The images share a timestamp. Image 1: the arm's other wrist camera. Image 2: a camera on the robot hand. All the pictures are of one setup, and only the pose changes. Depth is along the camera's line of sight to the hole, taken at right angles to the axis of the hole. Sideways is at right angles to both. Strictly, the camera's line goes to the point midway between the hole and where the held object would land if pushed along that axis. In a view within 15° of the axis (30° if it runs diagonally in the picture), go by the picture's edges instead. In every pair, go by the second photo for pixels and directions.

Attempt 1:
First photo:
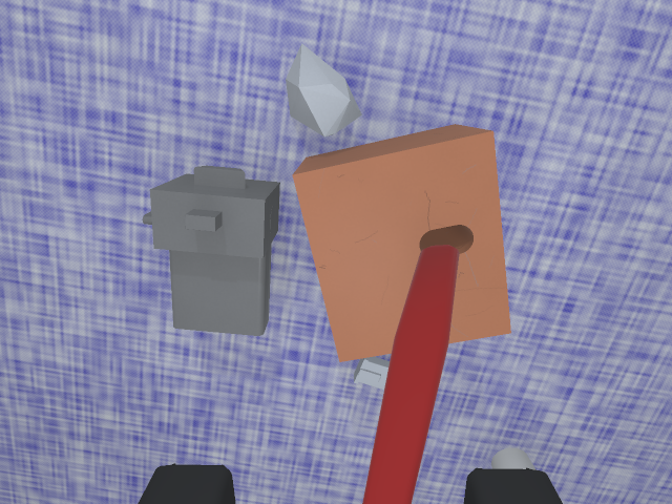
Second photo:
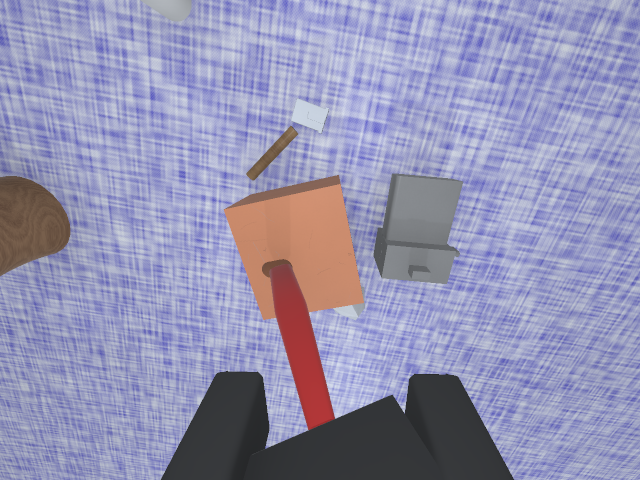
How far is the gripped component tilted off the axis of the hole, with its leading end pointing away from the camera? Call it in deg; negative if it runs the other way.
14

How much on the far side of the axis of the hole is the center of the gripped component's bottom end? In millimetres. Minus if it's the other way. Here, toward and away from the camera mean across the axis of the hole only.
-2.5

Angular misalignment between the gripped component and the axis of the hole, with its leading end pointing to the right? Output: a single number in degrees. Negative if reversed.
-12

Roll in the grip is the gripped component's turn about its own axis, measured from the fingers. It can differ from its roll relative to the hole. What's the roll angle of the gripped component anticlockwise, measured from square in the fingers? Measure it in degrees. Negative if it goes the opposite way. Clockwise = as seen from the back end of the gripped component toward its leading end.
12

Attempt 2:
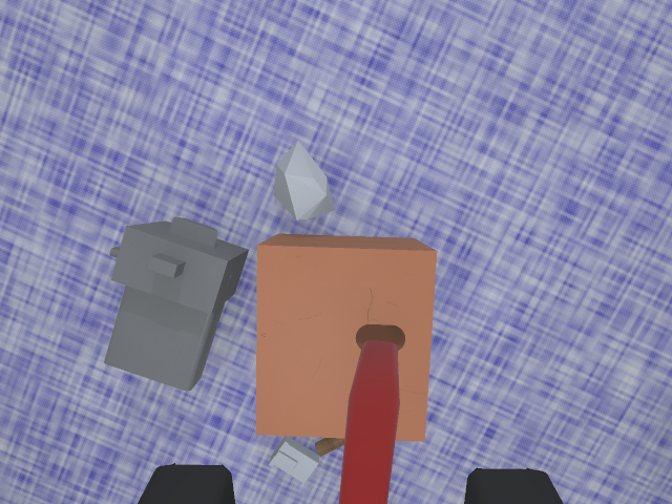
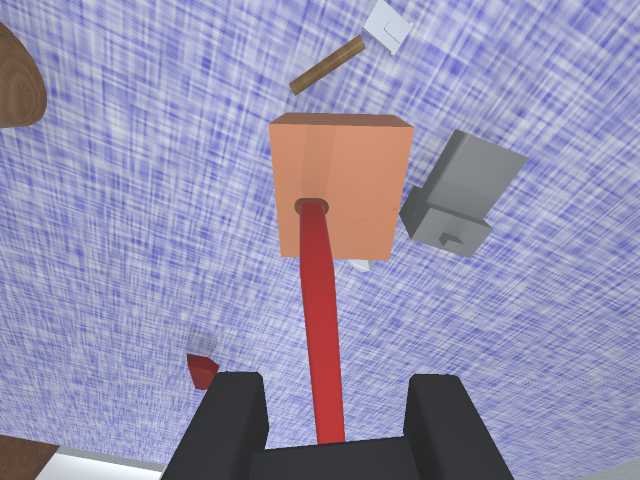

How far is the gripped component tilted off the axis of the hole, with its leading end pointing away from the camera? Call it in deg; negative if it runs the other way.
-3

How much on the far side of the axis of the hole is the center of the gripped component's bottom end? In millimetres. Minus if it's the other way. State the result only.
-2.2

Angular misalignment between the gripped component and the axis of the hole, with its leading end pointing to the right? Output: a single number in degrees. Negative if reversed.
-8

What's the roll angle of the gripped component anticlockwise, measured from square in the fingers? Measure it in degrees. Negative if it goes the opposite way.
-3

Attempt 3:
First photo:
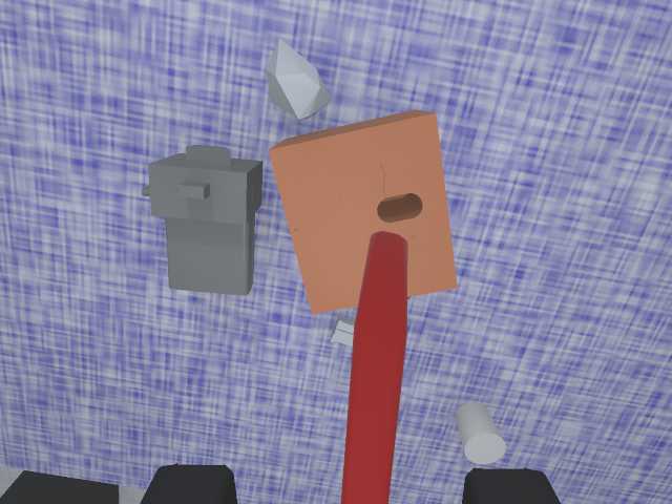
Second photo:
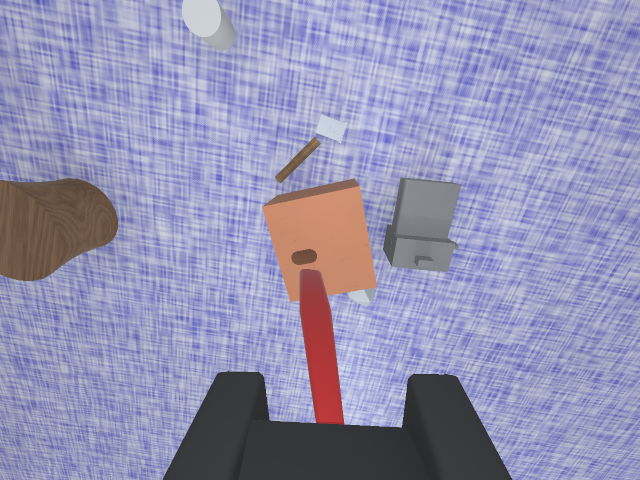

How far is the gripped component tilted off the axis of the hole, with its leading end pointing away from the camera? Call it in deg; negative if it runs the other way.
10

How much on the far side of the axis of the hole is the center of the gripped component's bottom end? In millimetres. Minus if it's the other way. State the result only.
-4.1

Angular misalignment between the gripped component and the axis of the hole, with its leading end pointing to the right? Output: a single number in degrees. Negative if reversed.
-5

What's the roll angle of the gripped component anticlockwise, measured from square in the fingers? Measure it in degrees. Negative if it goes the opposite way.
-10

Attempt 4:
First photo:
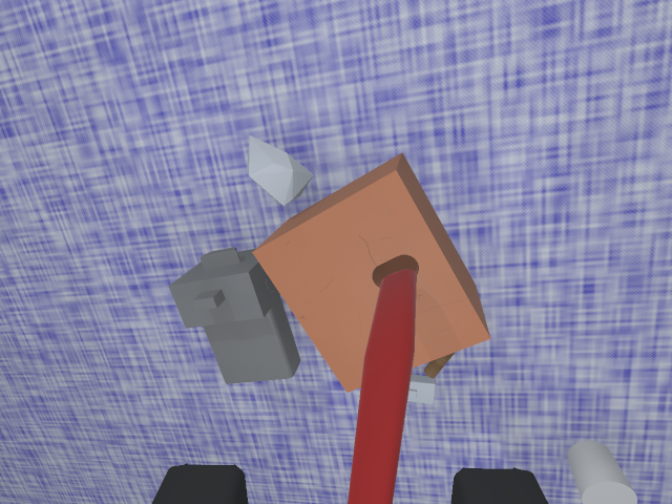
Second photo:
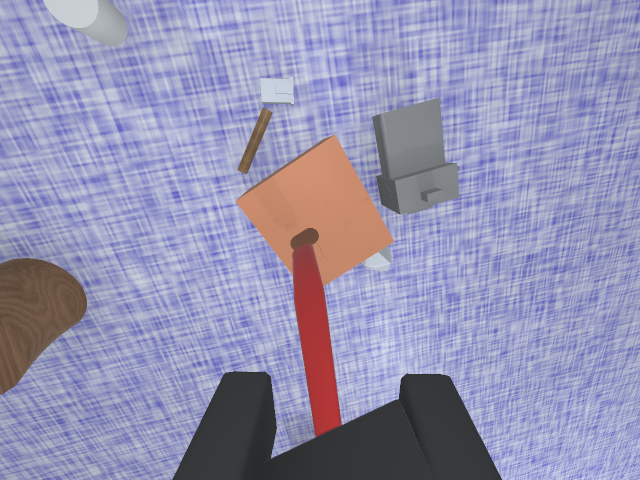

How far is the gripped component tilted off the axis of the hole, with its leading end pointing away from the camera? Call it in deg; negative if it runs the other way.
-1

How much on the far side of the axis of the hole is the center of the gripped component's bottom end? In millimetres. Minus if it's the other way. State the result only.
2.1

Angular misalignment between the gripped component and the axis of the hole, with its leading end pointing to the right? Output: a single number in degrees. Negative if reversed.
0

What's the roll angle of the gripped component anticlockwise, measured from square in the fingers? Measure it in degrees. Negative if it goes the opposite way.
24

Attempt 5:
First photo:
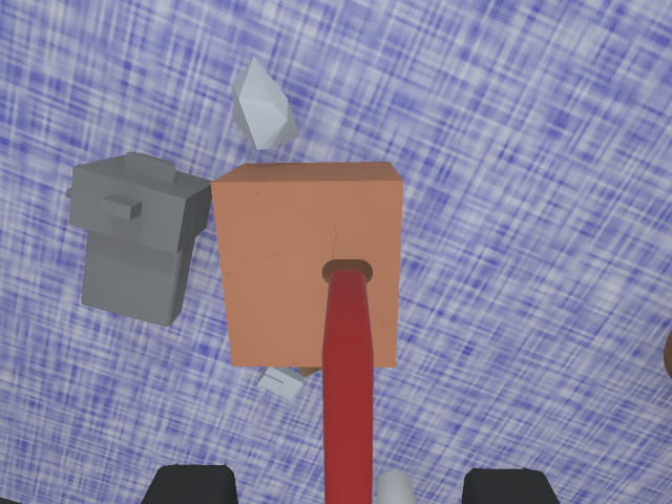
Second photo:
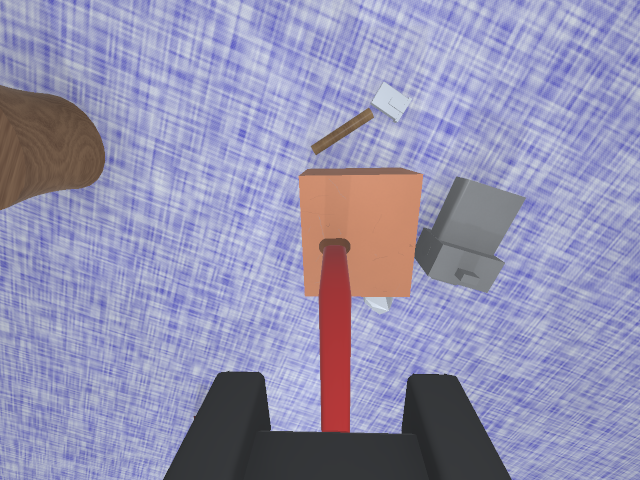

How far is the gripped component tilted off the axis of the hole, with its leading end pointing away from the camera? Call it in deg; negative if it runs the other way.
0

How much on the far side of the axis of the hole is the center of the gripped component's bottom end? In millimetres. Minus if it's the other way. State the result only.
0.0

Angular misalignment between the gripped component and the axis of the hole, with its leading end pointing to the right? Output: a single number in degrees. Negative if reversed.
0

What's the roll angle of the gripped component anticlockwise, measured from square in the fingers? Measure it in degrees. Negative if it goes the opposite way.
0

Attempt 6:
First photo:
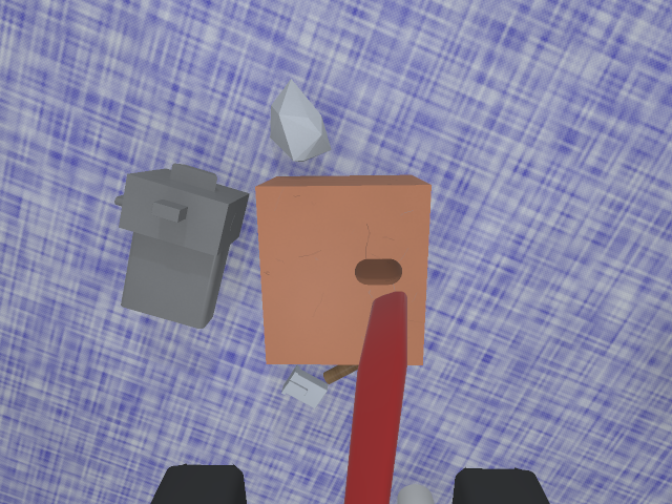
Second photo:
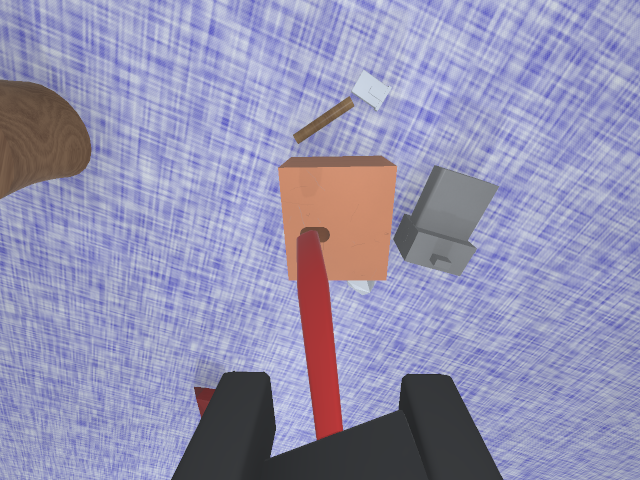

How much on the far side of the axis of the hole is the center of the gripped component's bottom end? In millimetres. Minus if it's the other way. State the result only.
-4.6

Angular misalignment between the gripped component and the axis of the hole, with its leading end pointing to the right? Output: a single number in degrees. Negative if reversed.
-8

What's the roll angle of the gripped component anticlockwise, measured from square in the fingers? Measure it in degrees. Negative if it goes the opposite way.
22
